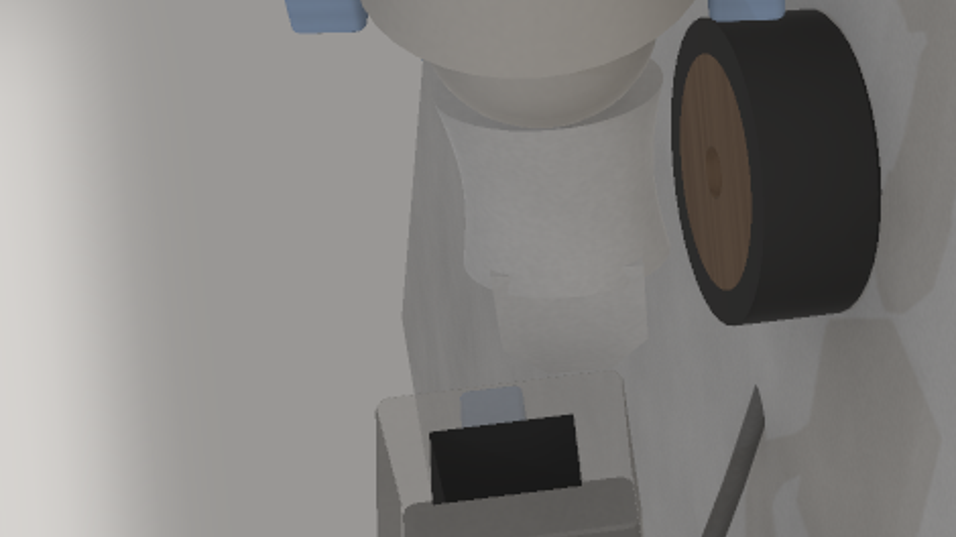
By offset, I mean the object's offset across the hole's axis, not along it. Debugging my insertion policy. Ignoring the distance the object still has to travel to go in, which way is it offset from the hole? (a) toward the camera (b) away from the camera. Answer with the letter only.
b
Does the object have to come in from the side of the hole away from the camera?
Yes
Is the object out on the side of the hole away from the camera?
Yes
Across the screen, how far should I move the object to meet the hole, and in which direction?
10 mm to the left
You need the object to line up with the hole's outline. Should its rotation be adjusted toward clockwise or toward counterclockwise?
It should be adjusted toward counterclockwise.
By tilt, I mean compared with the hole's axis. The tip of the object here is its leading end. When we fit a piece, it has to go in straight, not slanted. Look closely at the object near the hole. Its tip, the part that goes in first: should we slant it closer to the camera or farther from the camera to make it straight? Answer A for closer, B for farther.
A
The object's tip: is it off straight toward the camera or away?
Away, by 5.2°.
